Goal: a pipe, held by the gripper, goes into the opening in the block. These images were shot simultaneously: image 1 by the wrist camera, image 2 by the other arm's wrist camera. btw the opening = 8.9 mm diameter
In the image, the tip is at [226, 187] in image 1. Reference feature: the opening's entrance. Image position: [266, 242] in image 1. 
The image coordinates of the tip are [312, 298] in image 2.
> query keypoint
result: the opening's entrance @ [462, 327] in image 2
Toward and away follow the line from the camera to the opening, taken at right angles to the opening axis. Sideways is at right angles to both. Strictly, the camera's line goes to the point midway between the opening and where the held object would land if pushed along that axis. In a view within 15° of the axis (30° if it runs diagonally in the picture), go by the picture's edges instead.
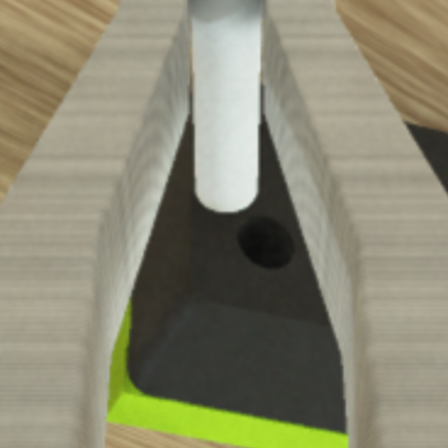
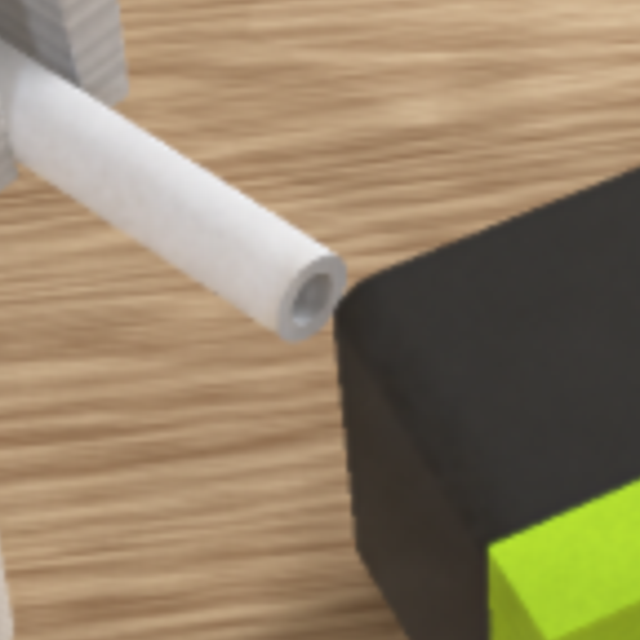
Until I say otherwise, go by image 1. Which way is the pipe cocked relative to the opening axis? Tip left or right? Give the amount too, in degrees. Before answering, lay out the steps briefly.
Tip at [226, 187]
30 mm back along its center line: [226, 29]
If it were straight, that would be at [312, 52]
The difference has a component of 83.3 px left
At about 8.08 px/mm, that's 83.3 / 8.08 = 10.3 mm
Its tail end leans asin(10.3 / 30) = 20° that way, so its tip points right
Final answer: 20° right
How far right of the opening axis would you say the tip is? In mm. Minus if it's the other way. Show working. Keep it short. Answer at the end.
Tip at [226, 187], opening at [266, 242]
Gap along the axis ≈ 9.3 mm
Pushed straight in, it lands at [203, 223]
Its miss has a component of 62.0 px left
Scale that way ≈ 6.99 px/mm
Offset = 62.0 / 6.99 = 8.9 mm
Final answer: -8.9
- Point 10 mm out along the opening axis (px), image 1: [292, 204]
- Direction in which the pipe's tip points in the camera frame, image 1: [0.00, 0.77, 0.64]
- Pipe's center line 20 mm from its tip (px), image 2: [149, 192]
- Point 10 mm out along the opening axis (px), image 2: [409, 247]
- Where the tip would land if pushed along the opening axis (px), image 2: [360, 374]
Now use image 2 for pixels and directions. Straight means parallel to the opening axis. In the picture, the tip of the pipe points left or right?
right
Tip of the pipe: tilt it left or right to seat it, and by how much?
Left by 21°
